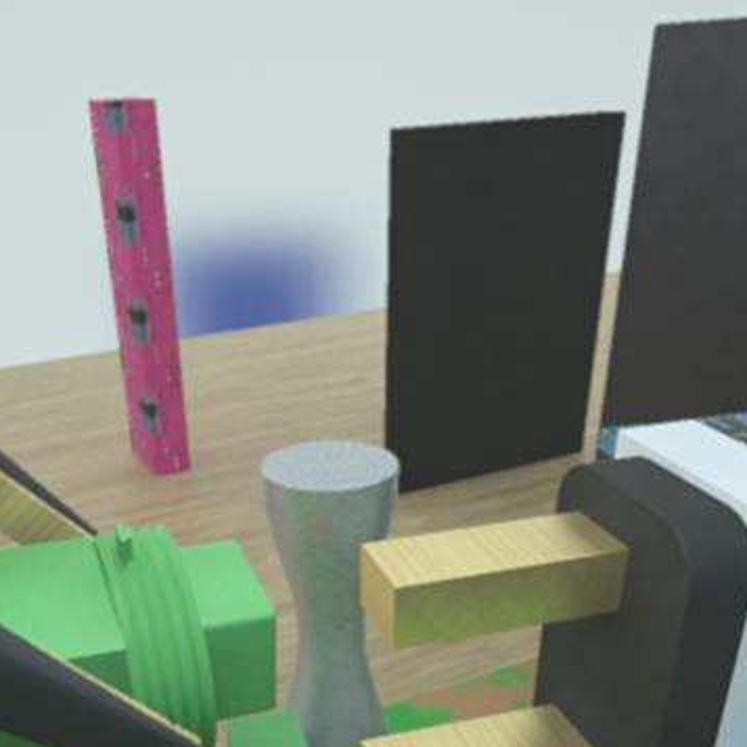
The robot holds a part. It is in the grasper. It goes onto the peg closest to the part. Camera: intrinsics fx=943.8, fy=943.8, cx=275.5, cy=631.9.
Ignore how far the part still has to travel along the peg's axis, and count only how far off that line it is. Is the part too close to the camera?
Yes.
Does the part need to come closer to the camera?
No.
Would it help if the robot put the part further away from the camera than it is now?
Yes
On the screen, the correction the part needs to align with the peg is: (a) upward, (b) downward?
(a) upward
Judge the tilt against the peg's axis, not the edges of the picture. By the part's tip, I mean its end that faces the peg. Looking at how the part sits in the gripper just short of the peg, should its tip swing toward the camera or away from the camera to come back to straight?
Its tip should swing 4° toward the camera.
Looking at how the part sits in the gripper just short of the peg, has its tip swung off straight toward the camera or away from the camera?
Its tip has swung 4° away from the camera.
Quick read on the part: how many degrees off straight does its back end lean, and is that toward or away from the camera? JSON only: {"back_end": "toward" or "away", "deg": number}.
{"back_end": "toward", "deg": 4}
